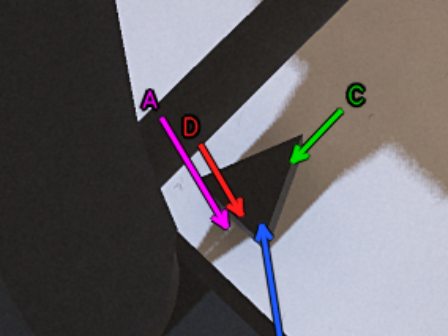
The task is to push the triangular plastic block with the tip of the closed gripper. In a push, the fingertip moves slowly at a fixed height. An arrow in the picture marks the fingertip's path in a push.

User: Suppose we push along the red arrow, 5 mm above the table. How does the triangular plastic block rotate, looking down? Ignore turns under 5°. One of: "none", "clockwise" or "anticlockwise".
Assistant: anticlockwise
